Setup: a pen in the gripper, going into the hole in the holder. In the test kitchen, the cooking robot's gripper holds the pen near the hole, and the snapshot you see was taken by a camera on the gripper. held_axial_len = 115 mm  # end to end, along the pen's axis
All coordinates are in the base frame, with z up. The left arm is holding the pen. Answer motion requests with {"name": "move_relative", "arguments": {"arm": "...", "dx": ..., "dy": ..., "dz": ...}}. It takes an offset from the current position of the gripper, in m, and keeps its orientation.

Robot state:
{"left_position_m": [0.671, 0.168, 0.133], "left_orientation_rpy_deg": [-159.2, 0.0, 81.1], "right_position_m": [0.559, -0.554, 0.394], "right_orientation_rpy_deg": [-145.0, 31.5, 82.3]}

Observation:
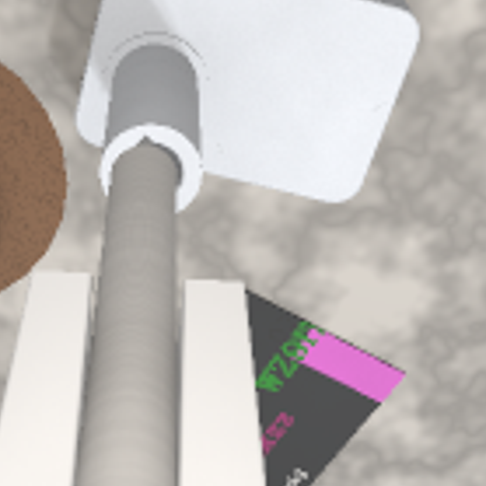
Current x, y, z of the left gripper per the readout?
[0.671, 0.168, 0.133]
